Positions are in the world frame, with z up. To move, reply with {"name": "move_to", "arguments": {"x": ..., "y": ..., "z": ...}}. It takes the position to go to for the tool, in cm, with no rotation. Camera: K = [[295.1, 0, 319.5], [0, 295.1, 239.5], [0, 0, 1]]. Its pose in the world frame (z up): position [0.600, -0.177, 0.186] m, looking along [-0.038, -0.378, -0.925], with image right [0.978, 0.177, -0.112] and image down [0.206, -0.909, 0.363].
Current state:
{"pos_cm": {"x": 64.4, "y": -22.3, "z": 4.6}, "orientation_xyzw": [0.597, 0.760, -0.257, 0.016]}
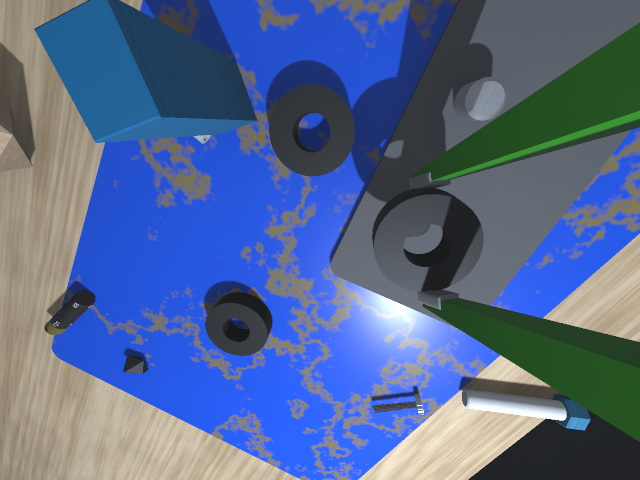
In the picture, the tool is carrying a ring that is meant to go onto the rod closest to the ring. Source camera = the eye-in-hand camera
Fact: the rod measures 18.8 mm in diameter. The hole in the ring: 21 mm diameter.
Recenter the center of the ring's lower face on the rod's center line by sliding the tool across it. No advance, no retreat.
{"name": "move_to", "arguments": {"x": 64.4, "y": -22.3, "z": 4.6}}
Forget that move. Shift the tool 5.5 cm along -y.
{"name": "move_to", "arguments": {"x": 64.4, "y": -27.8, "z": 4.6}}
